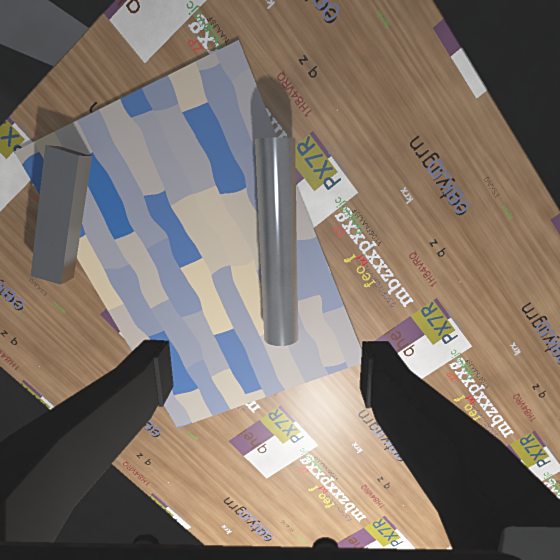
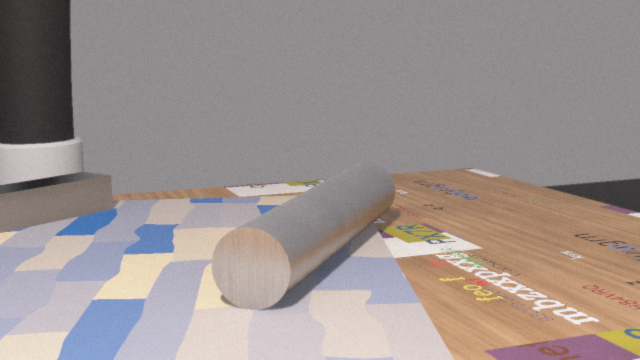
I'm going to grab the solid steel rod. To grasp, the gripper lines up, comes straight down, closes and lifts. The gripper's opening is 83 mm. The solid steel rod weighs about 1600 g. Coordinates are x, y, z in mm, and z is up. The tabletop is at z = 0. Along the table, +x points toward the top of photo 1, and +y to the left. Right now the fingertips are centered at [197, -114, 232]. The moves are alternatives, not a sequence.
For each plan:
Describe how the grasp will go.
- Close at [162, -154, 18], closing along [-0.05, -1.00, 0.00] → A finger hits the solid steel rod on the way in.
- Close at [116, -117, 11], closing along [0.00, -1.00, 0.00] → It swings in the fingers, since they grip too far from its center of mass.
